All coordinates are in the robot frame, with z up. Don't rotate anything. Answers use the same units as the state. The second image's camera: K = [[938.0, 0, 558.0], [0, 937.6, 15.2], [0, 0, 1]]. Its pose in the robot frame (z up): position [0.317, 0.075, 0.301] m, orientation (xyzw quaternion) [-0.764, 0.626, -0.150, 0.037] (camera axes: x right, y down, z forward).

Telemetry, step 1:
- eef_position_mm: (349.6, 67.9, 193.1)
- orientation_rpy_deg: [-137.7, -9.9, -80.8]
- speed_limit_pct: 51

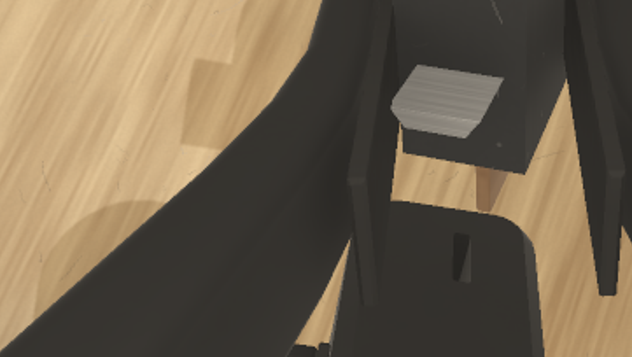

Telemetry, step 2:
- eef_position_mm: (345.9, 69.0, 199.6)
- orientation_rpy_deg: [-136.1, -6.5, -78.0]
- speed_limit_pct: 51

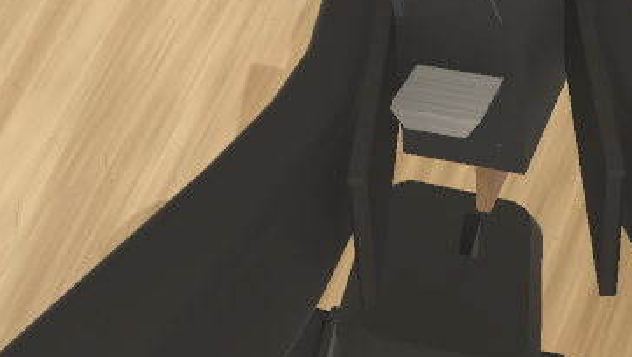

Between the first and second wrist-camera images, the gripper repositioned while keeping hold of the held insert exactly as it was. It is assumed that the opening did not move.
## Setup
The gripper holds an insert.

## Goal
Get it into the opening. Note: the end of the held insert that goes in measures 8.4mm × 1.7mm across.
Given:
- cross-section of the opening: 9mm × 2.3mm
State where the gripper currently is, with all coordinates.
(345.9, 69.0, 199.6)
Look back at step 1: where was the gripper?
(349.6, 67.9, 193.1)
